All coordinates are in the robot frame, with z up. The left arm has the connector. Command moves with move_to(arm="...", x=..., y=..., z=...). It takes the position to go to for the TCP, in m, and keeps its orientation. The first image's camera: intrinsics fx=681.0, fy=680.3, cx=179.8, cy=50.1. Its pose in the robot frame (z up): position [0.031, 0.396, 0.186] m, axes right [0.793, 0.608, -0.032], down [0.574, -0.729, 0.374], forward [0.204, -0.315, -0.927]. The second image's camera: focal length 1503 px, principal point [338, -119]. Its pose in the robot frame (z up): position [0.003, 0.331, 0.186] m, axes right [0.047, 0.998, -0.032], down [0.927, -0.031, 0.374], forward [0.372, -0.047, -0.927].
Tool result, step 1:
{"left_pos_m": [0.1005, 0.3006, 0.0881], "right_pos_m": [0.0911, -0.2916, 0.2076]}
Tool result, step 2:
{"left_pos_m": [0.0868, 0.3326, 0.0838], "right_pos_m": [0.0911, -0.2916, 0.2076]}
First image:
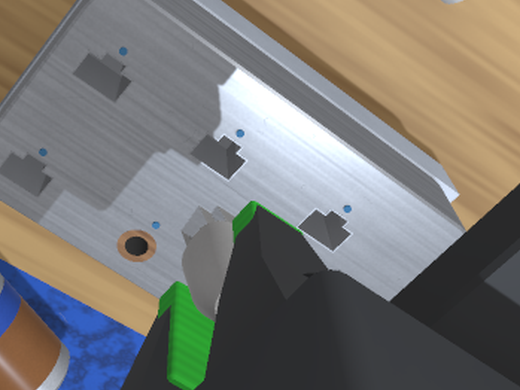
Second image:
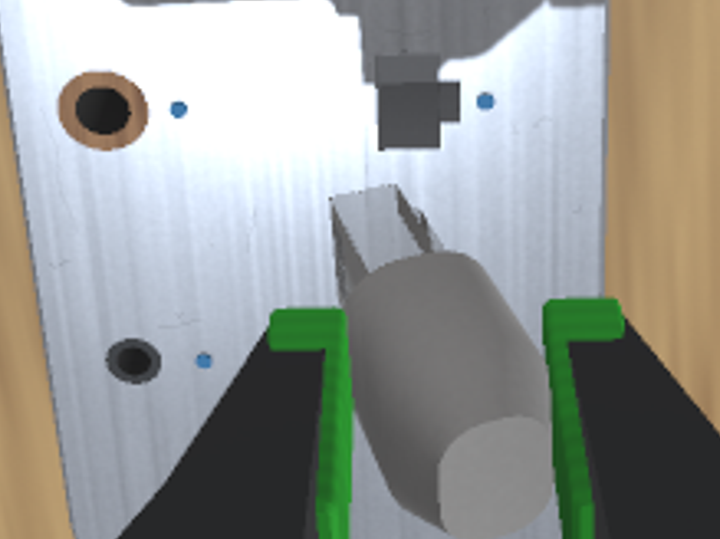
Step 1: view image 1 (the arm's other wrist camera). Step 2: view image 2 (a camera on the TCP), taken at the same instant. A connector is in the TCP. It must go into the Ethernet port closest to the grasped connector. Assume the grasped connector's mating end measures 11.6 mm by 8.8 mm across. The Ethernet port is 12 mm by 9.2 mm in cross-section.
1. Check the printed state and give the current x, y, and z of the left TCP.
[0.0868, 0.3326, 0.0838]
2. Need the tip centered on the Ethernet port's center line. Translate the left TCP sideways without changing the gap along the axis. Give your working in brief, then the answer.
Now at [0.0868, 0.3326, 0.0838]
Move by [-0.0011, 0.0043, 0.0000]
x: 0.0868 - 0.0011 = 0.0857
y: 0.3326 + 0.0043 = 0.3369
z: 0.0838 + 0.0000 = 0.0838
Answer: move_to(arm="left", x=0.0857, y=0.3369, z=0.0838)
